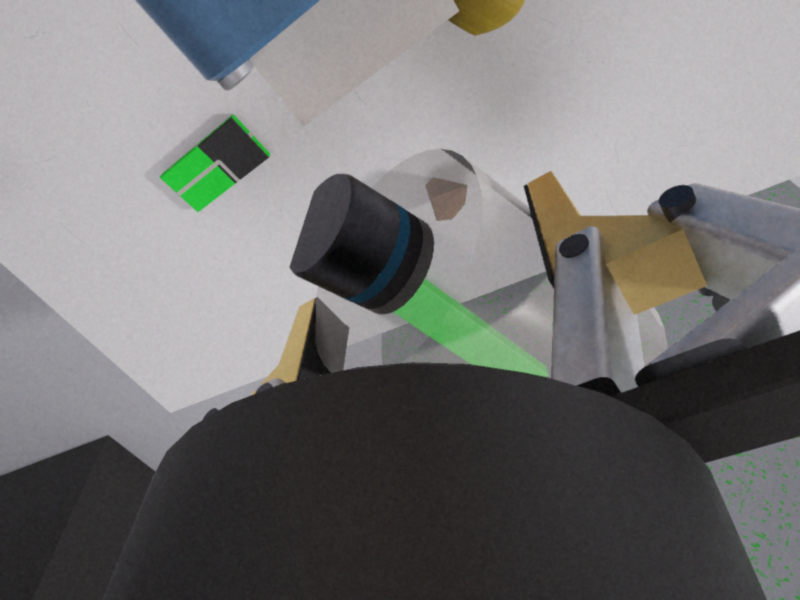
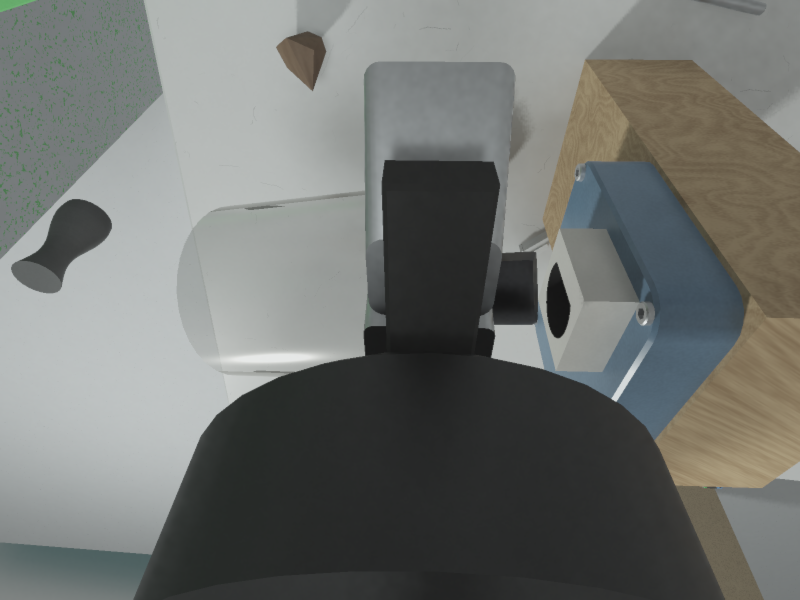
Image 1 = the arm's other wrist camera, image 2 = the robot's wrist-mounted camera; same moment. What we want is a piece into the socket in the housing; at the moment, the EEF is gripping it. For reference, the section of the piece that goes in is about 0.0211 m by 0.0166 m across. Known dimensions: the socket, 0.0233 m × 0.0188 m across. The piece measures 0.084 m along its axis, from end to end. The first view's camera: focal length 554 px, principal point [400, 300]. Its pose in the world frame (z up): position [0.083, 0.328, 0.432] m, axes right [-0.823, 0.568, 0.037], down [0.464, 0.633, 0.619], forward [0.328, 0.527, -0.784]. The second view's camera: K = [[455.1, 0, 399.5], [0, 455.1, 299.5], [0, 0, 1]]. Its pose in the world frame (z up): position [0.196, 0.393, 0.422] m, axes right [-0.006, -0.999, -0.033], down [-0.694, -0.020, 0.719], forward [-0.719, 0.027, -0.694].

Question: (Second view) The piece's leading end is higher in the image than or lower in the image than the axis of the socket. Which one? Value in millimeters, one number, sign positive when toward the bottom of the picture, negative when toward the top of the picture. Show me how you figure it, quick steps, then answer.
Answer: Tip at [535, 280], socket at [557, 299]
Gap along the axis ≈ 14.6 mm
Pushed straight in, it lands at [597, 281]
Its miss has a component of 18.8 px toward the top of the picture
Scale that way ≈ 3.73 px/mm
Offset = 18.8 / 3.73 = 5.0 mm
Final answer: -5.0

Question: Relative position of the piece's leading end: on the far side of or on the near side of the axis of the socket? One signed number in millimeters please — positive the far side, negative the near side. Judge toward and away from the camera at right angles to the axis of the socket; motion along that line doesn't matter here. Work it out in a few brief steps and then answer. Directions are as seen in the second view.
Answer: The second view: tip at [535, 280], socket at [557, 299]
The first view: tip at [317, 222], socket at [376, 46]
Let g be the gap along the axis, d the offset away from the second view's camera, and s the offset downward in the second view
s ≈ -5.0 mm
In the second view it looks 5.0 mm out along the axis: 0.95 g + 0.3 d + 0.01 s = 5.0
In the first view it looks -26.4 mm across the axis (right is positive): 0.79 d + 0.61 s = -26.4
Solving: g = 14.6 mm, d = -29.6 mm
Final answer: -29.6

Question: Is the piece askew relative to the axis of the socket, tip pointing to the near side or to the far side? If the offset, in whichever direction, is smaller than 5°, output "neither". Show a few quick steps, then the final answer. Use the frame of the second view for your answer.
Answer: If it were straight, the piece would be seen about 75° from end-on
It's seen about 93° from end-on
Its rear end leans 93 - 75 = 18° to the far side, so its tip points to the near side
Final answer: near side

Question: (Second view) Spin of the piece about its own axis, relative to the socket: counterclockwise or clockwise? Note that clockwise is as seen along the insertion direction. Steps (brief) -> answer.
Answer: Across its tip, its midline runs from [534, 247] to [536, 312]
Matched to the socket, that would run from [533, 255] to [537, 303]
So it's rolled about 34° counterclockwise
Final answer: counterclockwise

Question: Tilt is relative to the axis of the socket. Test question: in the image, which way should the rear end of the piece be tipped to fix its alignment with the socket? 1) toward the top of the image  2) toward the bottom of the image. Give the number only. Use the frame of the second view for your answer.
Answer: 1

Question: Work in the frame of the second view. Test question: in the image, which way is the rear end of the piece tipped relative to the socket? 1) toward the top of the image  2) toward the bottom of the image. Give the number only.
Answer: 2
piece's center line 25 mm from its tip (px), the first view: [415, 276]
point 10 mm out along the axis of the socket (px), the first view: [407, 93]
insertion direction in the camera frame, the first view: [-0.57, -0.63, -0.53]
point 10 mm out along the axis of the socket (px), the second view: [524, 299]
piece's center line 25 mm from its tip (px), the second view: [433, 284]
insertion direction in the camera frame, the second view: [1.00, 0.02, -0.03]
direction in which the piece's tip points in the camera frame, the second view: [0.94, -0.02, -0.33]
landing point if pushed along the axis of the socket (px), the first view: [261, 161]
